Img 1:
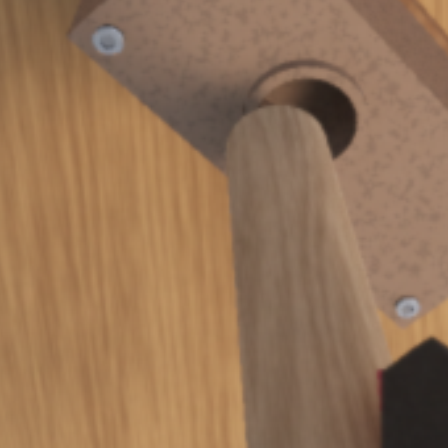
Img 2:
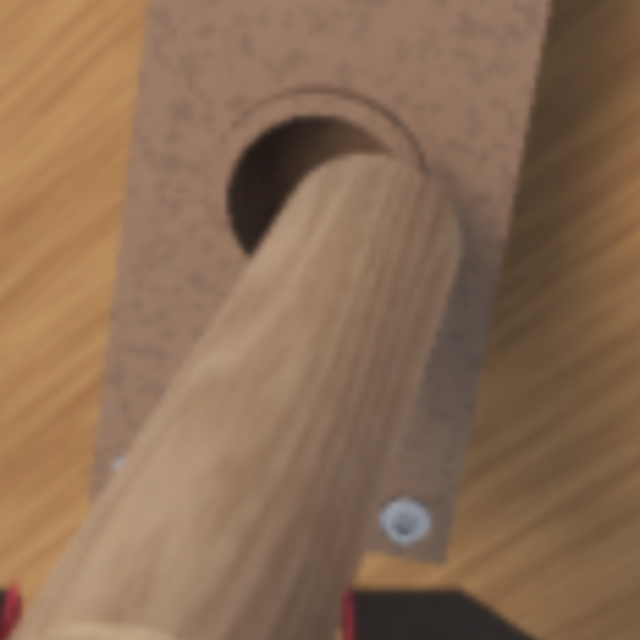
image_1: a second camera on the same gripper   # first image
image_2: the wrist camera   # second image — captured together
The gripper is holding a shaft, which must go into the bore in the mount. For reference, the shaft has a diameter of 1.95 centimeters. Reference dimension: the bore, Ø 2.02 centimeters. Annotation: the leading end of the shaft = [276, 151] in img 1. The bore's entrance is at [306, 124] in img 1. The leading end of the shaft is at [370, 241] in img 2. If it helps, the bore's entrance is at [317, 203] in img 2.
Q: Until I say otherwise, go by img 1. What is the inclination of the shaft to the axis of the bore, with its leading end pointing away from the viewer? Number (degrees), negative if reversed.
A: +4
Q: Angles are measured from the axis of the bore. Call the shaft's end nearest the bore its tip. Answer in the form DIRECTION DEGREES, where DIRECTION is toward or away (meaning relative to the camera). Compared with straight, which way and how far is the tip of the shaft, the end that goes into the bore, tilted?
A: away 4
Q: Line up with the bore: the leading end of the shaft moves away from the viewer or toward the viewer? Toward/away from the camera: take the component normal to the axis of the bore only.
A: toward
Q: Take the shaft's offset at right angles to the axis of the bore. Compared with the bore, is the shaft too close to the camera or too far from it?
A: Too far
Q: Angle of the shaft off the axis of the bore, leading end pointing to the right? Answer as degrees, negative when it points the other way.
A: -3
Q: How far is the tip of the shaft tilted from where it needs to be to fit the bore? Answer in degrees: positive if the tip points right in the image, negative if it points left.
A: -3°
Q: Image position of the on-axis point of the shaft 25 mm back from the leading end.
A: [289, 218]
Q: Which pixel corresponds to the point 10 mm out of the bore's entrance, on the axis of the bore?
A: [309, 150]
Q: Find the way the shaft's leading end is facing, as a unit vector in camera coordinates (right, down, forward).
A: [-0.14, -0.44, 0.89]
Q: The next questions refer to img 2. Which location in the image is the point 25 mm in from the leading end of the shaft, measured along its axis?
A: [331, 324]
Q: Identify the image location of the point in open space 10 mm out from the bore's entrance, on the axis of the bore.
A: [310, 231]
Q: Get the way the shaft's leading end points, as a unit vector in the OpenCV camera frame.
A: [0.19, -0.30, 0.93]
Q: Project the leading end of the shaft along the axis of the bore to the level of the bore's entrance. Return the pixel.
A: [372, 227]
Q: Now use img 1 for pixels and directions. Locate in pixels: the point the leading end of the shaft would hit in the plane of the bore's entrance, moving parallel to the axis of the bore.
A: [276, 138]
